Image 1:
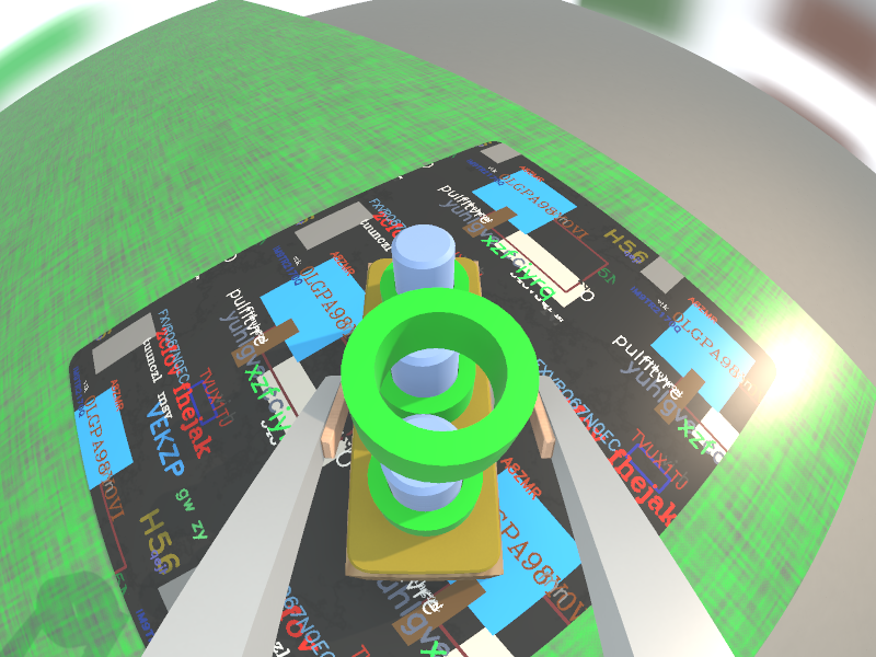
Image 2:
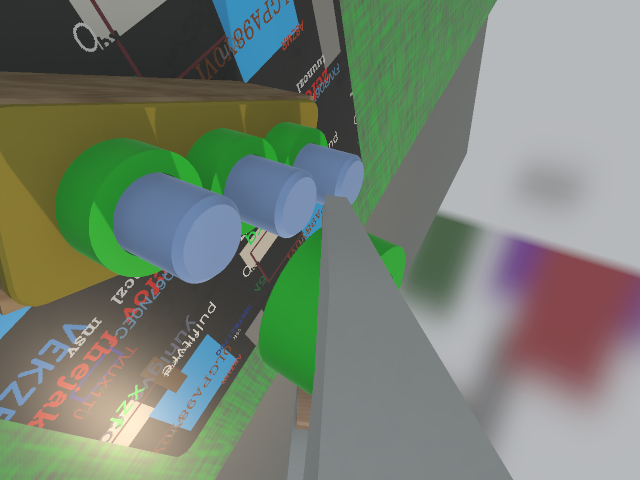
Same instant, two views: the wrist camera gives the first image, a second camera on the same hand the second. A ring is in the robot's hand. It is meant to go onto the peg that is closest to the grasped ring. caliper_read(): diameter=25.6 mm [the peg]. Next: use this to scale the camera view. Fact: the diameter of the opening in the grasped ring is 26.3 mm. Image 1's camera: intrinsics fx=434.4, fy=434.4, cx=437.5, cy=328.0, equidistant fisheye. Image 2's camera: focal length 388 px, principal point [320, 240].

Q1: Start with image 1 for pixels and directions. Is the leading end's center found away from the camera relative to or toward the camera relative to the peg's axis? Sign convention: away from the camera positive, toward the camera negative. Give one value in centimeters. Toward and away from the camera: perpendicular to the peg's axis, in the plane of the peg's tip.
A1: 0.24
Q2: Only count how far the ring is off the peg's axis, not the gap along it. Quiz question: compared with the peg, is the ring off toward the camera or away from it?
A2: Away from it
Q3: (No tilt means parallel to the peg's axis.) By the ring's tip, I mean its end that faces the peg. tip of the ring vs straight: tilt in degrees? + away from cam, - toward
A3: +2.7°
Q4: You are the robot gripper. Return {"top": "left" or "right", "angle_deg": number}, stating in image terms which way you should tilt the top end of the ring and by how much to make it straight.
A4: {"top": "left", "angle_deg": 3.0}
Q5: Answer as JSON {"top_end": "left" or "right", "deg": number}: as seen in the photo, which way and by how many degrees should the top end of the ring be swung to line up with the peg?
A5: {"top_end": "left", "deg": 3.0}
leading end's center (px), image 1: [437, 398]
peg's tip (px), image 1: [422, 451]
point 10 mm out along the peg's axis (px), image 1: [421, 439]
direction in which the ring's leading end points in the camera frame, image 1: [-0.05, 0.53, 0.85]
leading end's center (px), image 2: [311, 294]
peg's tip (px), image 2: [214, 242]
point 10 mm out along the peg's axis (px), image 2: [243, 254]
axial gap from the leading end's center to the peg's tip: 3.04 cm
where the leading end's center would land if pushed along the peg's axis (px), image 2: [221, 253]
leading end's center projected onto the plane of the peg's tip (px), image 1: [437, 443]
